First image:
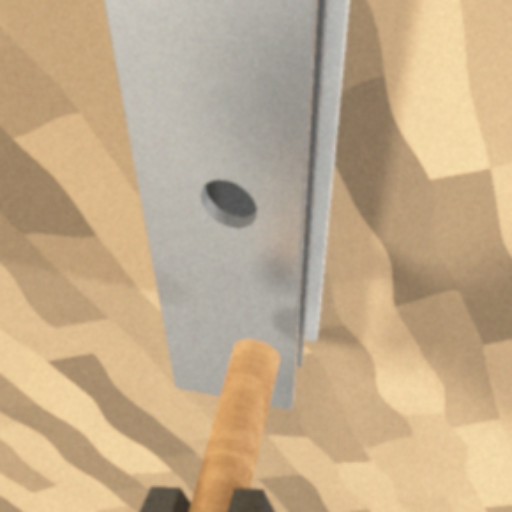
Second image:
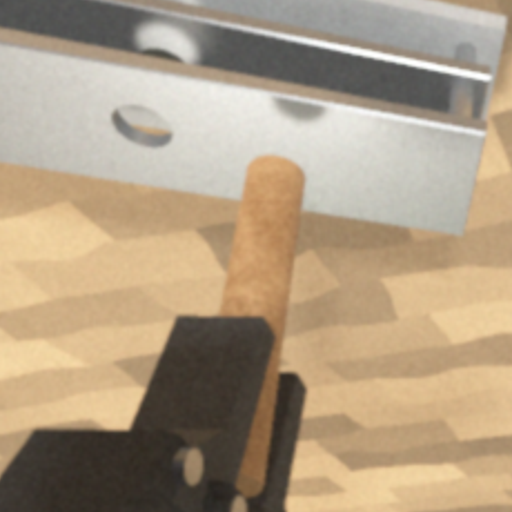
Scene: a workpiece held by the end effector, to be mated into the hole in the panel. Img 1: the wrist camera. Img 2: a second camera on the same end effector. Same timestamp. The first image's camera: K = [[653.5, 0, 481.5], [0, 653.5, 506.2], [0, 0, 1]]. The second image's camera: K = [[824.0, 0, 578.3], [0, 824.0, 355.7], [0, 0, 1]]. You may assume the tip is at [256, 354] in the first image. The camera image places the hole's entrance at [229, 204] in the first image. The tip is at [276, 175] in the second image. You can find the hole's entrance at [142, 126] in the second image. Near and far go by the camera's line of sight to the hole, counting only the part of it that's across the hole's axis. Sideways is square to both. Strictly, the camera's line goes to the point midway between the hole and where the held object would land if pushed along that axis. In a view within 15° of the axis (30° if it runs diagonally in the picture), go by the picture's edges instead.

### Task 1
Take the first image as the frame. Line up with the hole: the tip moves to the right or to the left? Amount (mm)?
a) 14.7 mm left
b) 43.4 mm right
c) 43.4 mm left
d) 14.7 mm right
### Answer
a

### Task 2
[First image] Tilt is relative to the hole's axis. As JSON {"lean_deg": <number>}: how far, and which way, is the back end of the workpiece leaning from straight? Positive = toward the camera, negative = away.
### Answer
{"lean_deg": -3}

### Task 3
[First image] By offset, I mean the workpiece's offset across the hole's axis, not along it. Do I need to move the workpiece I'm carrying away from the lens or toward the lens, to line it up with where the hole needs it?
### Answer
I need to move it toward the lens.

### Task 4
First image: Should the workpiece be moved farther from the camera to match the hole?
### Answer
No

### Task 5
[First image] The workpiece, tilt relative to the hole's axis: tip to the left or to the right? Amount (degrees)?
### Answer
Left, 1°
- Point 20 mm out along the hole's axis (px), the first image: [206, 267]
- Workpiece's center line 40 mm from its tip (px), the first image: [220, 499]
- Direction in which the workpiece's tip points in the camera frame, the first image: [0.04, -0.89, 0.45]
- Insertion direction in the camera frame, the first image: [0.03, -0.86, 0.50]
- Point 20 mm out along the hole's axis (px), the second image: [114, 199]
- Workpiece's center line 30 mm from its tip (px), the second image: [256, 299]
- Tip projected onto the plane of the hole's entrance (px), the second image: [289, 123]
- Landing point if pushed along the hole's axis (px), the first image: [268, 312]

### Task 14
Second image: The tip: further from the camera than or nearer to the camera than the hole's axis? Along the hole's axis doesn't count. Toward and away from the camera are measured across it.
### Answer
Nearer
